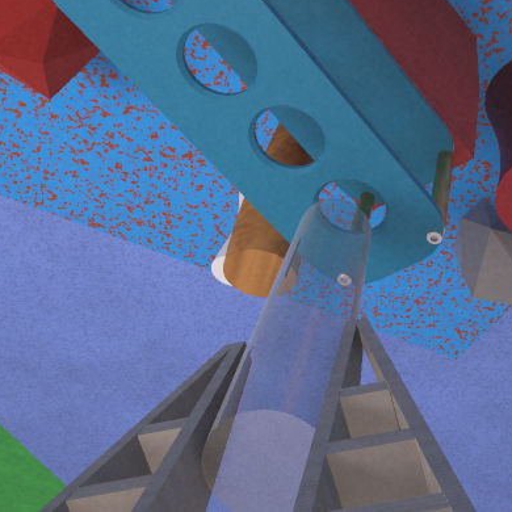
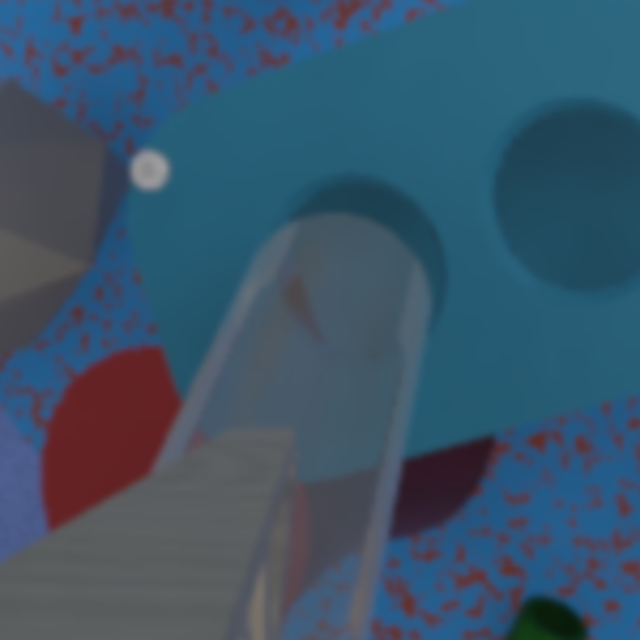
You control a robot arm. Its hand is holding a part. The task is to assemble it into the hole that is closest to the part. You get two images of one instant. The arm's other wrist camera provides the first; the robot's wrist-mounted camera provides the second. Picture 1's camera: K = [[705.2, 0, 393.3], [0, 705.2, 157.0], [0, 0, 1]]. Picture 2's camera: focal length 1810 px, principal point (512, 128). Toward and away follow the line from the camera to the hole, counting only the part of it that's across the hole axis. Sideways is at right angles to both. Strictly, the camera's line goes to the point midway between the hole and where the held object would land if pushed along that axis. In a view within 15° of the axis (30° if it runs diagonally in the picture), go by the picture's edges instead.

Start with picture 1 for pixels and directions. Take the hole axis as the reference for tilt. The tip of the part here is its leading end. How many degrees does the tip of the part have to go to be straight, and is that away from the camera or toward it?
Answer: 19°, toward the camera

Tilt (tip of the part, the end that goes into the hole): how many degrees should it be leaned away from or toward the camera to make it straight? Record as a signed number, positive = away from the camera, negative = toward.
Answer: -19°

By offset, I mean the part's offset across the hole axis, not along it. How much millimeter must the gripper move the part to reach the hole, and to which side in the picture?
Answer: 2.1 mm to the right

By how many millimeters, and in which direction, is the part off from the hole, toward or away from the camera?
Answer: 3.3 mm toward the camera

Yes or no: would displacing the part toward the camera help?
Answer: No
